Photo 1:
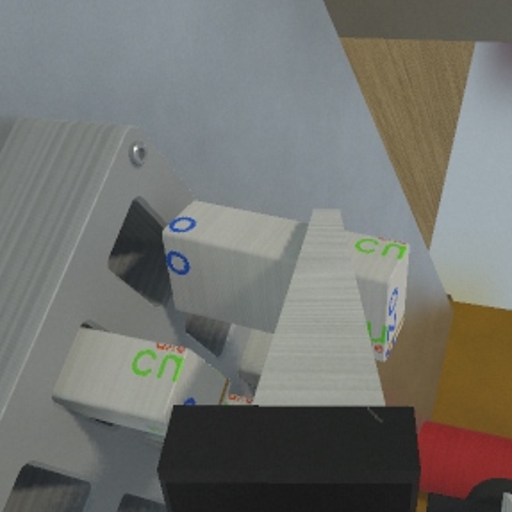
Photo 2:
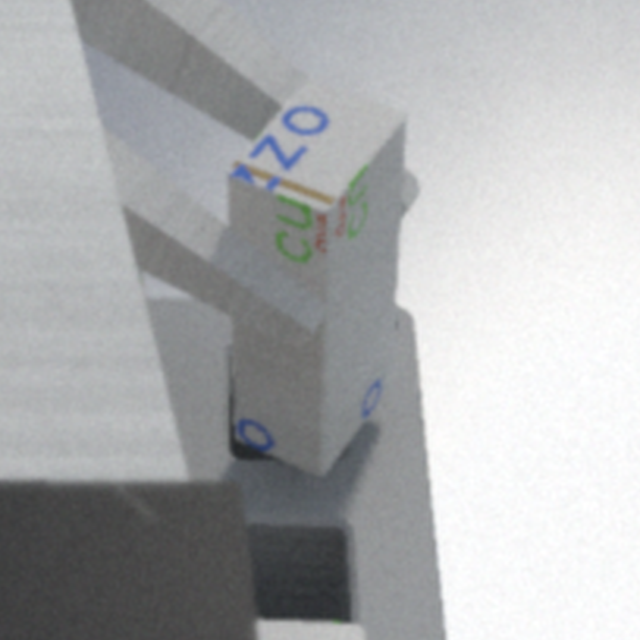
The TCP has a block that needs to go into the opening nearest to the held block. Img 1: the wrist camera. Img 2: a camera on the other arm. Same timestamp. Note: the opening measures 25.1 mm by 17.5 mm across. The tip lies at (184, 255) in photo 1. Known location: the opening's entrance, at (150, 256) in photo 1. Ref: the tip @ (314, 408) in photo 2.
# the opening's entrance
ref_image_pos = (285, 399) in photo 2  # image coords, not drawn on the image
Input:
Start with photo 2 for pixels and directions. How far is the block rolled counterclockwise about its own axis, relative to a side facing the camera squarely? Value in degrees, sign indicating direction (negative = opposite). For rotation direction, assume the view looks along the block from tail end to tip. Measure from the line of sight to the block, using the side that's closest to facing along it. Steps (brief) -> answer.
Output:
Across its tip, its midline runs from (270, 388) to (359, 428)
Square to the camera, that would run from (263, 406) to (366, 409)
So it's rolled about 29° clockwise
Answer: -29
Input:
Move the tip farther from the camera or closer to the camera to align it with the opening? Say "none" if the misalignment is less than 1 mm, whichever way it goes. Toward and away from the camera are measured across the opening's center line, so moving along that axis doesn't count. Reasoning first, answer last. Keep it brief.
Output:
Photo 2: tip at (314, 408), opening at (285, 399)
Photo 1: tip at (184, 255), opening at (150, 256)
Let g be the gap along the axis, d the offset away from photo 2's camera, and s the offset to the right in photo 2
s ≈ 4.6 mm
In photo 2 it looks -1.0 mm out along the axis: 0.72 g + 0.7 d - 0.01 s = -1.0
In photo 1 it looks 8.0 mm out along the axis: 0.83 g - 0.51 d + 0.24 s = 8.0
Solving: g = 4.6 mm, d = -6.1 mm
Answer: farther
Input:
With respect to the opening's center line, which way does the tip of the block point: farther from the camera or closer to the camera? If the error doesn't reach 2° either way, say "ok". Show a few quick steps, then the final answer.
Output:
If it were straight, the block would be seen about 46° from end-on
It's seen about 41° from end-on
Its tail end leans 46 - 41 = 5° closer to the camera, so its tip points farther from the camera
Answer: farther
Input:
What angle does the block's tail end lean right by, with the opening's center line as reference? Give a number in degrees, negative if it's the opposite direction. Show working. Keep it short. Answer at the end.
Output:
Tip at (314, 408)
50 mm back along its center line: (317, 164)
If it were straight, that would be at (331, 146)
The difference has a component of 13.0 px left
At about 7.37 px/mm, that's 13.0 / 7.37 = 1.8 mm
Its tail end leans asin(1.8 / 50) = 2° that way, so its tip points right
Answer: -2
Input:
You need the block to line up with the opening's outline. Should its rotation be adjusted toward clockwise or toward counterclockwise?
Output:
It should be adjusted toward counterclockwise.
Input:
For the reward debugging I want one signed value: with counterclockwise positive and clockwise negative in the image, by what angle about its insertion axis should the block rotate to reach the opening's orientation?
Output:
31°
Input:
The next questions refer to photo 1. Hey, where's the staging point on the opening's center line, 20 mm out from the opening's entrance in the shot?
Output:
(225, 268)
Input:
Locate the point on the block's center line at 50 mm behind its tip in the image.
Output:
(380, 299)
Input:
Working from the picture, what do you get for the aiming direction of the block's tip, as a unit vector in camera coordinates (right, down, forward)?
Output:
[-0.94, -0.22, 0.28]
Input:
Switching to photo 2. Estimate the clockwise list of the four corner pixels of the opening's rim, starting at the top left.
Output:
(230, 344), (337, 346), (343, 458), (229, 455)
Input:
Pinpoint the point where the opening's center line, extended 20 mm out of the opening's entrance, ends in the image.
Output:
(289, 304)
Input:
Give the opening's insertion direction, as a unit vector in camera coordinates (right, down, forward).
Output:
[0.05, 0.79, 0.62]
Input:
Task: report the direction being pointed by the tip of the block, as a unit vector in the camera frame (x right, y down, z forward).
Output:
[0.09, 0.74, 0.67]
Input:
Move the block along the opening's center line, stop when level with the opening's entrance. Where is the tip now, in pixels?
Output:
(313, 429)
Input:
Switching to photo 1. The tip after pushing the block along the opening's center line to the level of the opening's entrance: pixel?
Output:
(169, 253)
